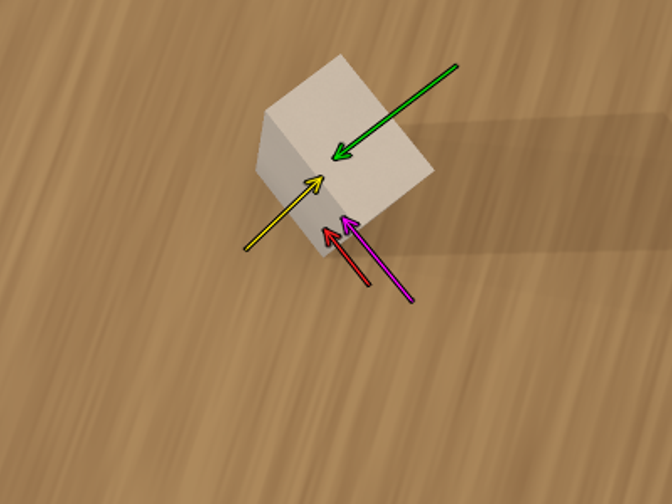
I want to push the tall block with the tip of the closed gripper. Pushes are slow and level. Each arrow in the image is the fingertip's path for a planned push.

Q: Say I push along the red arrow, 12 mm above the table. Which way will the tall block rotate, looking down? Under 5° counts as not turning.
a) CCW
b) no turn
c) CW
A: c
